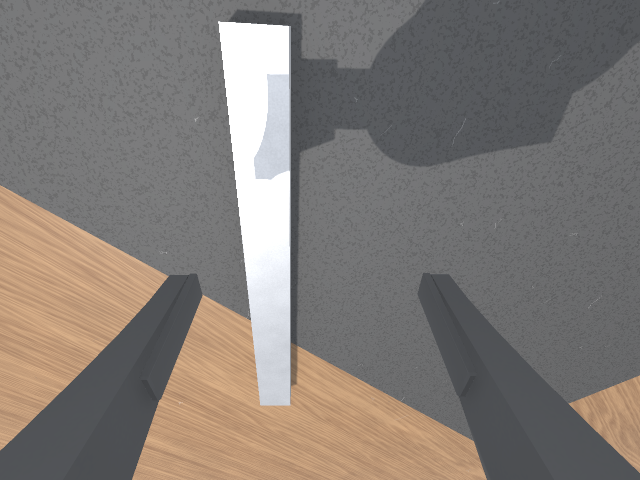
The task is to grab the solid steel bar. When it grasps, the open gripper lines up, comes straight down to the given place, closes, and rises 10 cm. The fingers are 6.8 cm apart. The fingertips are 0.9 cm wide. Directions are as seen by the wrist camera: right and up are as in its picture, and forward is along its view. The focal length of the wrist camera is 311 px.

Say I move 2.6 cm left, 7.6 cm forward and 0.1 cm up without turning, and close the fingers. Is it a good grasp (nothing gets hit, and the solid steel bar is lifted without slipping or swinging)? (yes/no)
yes

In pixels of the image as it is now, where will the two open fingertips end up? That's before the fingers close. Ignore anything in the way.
[206, 261] and [329, 261]

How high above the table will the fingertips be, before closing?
0.6 cm
